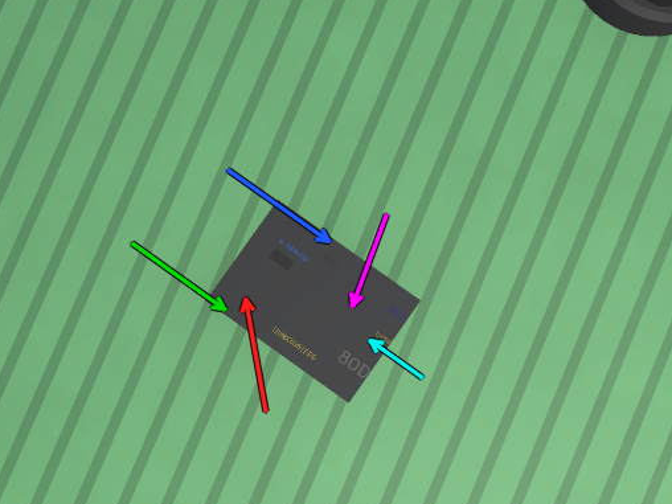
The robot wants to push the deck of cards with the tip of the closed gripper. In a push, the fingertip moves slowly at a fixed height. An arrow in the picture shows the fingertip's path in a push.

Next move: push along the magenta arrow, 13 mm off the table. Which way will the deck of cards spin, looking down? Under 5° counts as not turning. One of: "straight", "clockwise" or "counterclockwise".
clockwise
